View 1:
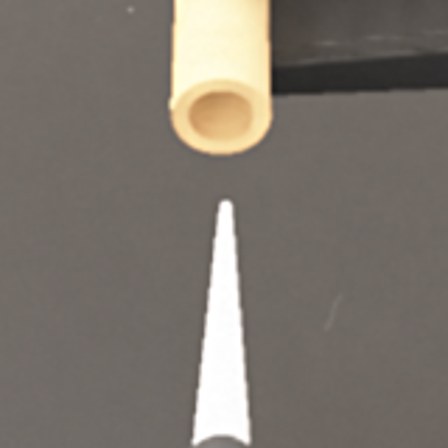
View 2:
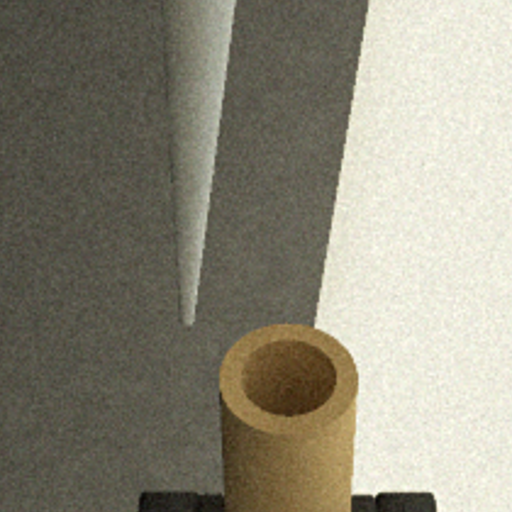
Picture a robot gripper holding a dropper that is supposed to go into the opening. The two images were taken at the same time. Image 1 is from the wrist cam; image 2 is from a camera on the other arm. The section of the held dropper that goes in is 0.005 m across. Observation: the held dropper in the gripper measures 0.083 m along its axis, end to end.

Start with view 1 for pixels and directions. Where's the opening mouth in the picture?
(221, 116)
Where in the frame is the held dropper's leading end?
(226, 206)
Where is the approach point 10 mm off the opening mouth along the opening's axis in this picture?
(220, 180)
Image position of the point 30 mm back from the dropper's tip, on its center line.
(222, 412)
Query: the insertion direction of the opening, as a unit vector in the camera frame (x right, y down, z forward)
[0.00, -0.73, 0.68]
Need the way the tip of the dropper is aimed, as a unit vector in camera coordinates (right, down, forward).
[0.01, -0.68, 0.73]
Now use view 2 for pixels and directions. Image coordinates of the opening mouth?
(288, 377)
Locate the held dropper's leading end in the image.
(186, 320)
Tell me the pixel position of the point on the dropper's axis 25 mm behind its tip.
(196, 45)
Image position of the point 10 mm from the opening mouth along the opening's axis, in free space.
(289, 286)
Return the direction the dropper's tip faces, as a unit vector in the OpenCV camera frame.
[-0.08, 0.74, 0.67]
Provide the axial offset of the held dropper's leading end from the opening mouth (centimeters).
0.6 cm
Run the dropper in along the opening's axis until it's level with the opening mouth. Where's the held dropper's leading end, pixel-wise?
(190, 374)
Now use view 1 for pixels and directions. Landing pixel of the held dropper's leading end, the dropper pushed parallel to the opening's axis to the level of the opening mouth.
(226, 167)
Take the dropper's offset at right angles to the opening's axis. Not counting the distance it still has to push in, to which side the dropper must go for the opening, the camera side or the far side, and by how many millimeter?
To the camera side, 7 mm.
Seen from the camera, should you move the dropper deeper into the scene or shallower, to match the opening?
Shallower
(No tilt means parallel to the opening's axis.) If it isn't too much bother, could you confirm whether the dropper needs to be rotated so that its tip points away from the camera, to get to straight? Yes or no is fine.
No
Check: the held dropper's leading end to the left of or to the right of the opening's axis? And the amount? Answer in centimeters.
right, 0.1 cm
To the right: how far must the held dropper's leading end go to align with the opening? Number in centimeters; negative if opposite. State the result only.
-0.1
